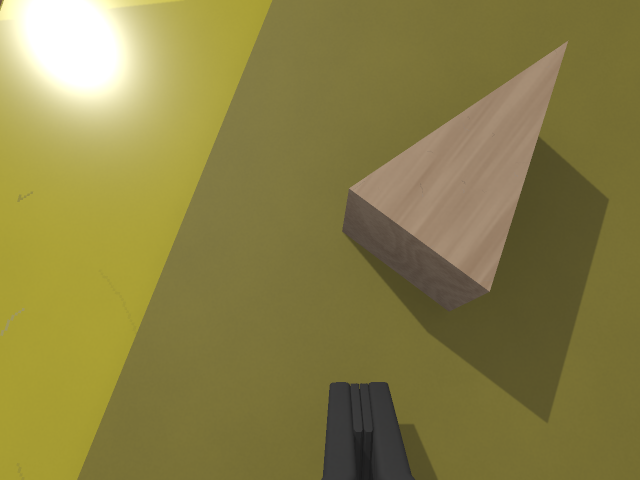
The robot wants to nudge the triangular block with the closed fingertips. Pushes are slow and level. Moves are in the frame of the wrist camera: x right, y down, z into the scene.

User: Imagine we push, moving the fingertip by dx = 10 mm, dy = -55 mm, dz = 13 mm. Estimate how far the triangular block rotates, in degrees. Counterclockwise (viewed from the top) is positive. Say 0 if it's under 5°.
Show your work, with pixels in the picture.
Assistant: The push goes from [357, 412] to [388, 202].
In the picture, it goes mostly up.
The center of mass is at [451, 195]. Projected to the push's height, it's at [441, 208].
The push's line passes left of the center of mass.
Pushing up, left of the center of mass, turns it clockwise.
Answer: -31
